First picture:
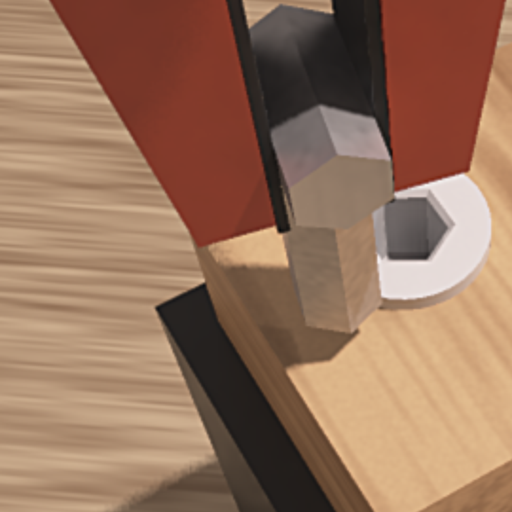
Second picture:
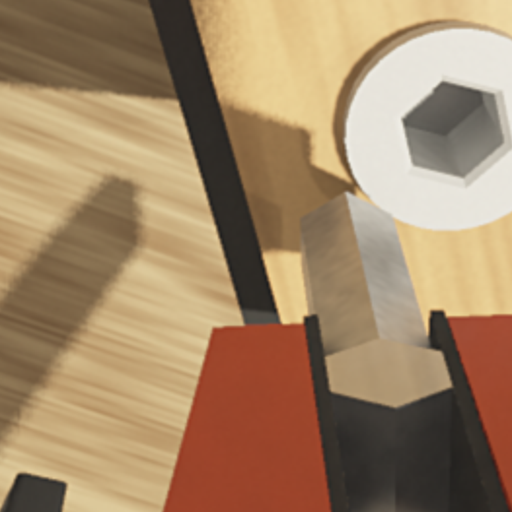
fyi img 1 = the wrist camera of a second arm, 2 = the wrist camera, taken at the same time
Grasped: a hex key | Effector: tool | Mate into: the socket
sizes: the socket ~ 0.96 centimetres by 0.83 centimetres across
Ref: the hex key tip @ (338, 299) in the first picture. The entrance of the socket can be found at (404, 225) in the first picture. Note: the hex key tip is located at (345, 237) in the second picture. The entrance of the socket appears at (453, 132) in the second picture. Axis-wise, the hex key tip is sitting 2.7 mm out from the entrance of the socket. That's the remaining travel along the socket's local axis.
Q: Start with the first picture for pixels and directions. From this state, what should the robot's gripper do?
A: Twist the hex key 12.4 deg counterclockwise, as seen from its back end. Move the hex key 7.8 mm right and 10.2 mm farther from the camera. Then slide it straight in.
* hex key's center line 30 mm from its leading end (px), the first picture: (305, 99)
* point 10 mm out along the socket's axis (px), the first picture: (400, 166)
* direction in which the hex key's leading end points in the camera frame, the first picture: [0.01, 0.43, 0.90]
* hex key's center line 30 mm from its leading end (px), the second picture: (384, 419)
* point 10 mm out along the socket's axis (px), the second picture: (473, 177)
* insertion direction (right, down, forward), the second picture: [0.01, -0.42, 0.91]
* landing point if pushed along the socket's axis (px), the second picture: (342, 224)
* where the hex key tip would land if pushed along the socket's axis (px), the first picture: (340, 313)
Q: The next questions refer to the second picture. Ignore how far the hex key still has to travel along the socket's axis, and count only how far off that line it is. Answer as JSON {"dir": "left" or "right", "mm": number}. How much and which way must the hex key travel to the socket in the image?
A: {"dir": "right", "mm": 11.7}
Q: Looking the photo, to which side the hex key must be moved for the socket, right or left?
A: Right
